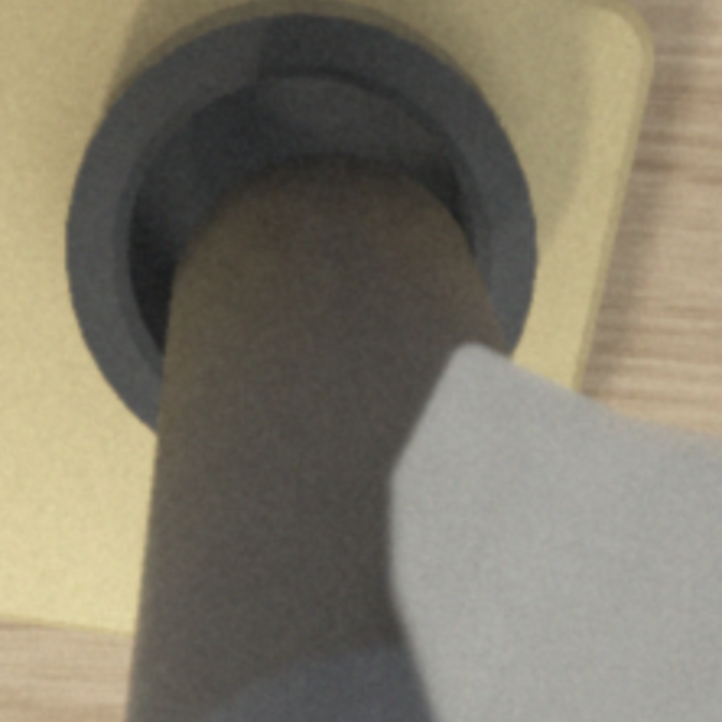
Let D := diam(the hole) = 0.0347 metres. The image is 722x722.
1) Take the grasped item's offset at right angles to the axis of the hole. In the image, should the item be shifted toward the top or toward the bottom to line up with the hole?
Toward the top

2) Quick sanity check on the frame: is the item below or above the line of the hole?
Below

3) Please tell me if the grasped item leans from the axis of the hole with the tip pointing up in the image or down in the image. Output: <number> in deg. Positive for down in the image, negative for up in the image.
0

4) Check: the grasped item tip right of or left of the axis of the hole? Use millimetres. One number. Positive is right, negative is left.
2.0

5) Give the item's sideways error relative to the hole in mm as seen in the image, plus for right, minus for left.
+2.0 mm

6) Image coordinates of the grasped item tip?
[327, 310]

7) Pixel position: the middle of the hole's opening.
[302, 261]

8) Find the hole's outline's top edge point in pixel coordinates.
[299, 80]

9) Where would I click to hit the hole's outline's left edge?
[127, 263]

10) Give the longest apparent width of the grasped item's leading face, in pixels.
308

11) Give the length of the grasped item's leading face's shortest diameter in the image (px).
303

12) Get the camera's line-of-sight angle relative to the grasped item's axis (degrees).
15

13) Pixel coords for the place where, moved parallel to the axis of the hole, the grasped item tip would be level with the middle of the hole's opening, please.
[323, 273]

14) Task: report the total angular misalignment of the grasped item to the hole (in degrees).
0
